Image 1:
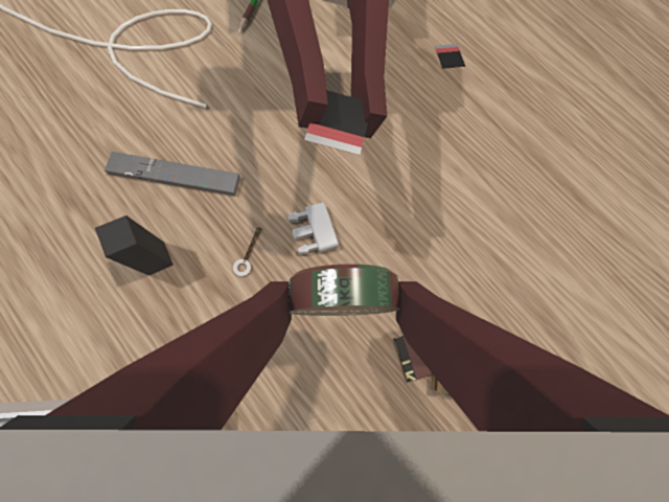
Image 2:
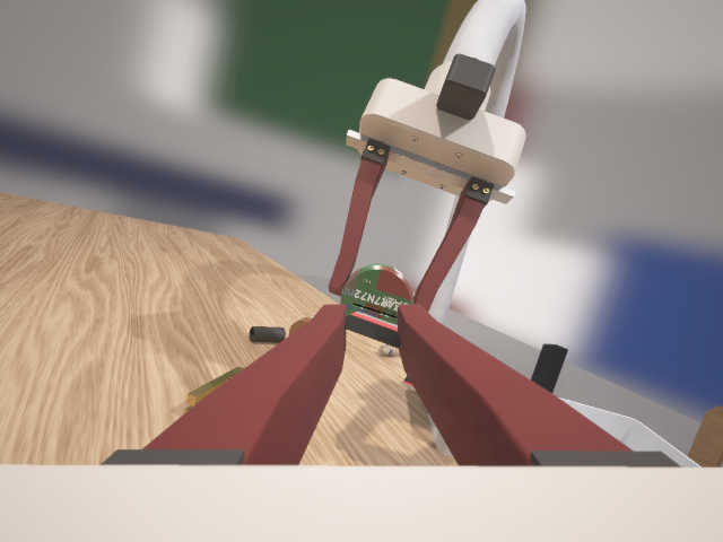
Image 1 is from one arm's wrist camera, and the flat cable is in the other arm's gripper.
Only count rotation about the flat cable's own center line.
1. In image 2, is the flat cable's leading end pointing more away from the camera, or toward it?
away
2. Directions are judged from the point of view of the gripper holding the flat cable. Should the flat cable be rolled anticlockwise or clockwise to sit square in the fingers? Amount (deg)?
anticlockwise, 16°
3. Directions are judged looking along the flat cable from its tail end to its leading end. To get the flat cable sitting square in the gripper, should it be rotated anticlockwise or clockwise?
anticlockwise
